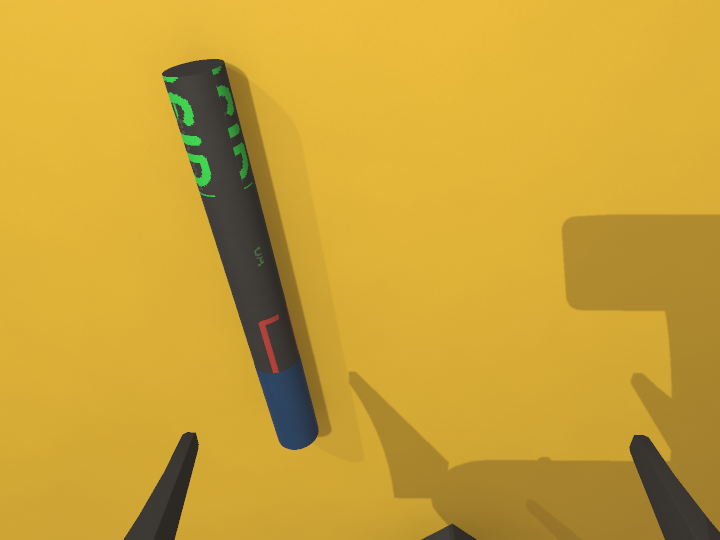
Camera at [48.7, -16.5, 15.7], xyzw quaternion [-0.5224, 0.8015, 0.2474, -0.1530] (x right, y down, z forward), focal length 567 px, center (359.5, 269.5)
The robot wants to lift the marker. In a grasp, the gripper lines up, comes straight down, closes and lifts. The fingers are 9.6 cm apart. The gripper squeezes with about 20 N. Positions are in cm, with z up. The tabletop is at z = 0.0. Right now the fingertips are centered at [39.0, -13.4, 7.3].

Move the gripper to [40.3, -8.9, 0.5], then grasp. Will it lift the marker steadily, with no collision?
Yes

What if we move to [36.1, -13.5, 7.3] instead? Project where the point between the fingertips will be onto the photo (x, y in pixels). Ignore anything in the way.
[460, 508]

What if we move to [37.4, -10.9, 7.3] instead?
[341, 506]

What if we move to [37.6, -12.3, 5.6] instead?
[389, 429]

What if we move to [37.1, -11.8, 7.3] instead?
[379, 504]

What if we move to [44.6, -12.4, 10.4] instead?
[202, 386]

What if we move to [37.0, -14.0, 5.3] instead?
[457, 418]
